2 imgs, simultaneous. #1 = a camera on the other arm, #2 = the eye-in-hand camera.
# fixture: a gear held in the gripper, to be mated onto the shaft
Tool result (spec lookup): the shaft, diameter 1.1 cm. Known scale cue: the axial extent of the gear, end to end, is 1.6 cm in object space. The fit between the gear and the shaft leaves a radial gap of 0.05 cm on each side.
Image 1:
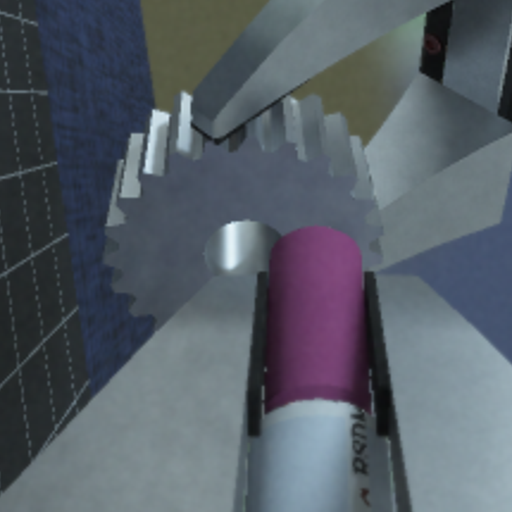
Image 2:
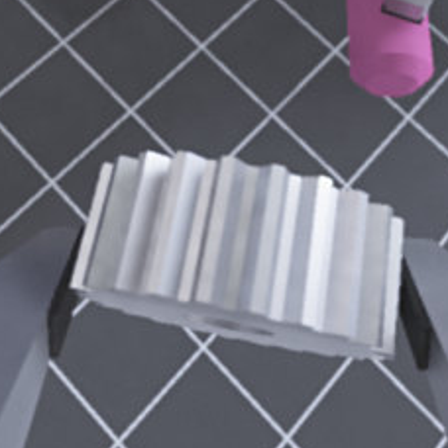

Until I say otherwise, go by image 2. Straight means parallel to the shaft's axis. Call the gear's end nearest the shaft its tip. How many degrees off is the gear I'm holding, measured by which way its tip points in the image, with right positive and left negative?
7°
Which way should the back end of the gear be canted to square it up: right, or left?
It should be canted right.
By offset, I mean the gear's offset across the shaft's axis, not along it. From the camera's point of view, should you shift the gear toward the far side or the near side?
The near side
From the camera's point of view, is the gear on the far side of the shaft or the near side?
The far side
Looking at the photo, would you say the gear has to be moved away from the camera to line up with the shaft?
No
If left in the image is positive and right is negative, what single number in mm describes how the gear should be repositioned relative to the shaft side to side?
-19.5 mm
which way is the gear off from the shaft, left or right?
left
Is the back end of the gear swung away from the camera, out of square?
Yes
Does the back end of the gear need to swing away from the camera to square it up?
No
